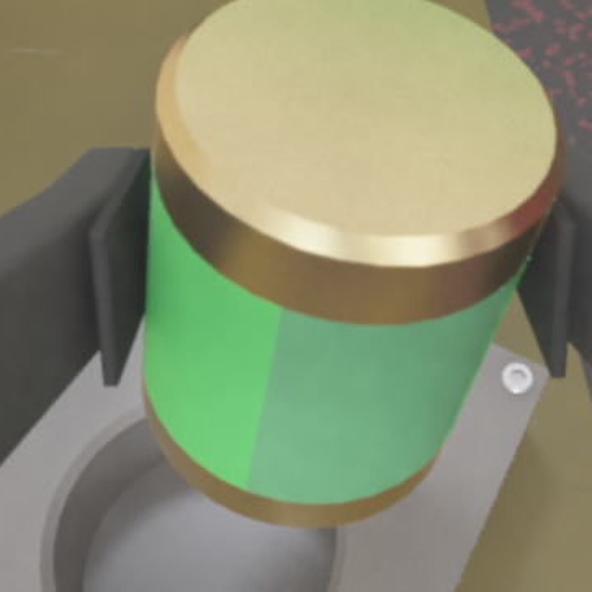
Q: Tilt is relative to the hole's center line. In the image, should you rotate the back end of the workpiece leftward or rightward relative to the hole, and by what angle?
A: Leftward, 12.2°
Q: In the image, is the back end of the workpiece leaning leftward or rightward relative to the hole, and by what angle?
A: Rightward, 12.2°
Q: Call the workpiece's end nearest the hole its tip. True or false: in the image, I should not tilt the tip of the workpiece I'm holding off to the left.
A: True
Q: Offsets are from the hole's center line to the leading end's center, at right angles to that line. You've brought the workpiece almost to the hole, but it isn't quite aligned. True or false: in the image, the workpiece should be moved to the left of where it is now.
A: True
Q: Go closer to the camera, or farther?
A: Closer.
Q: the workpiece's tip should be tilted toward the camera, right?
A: no
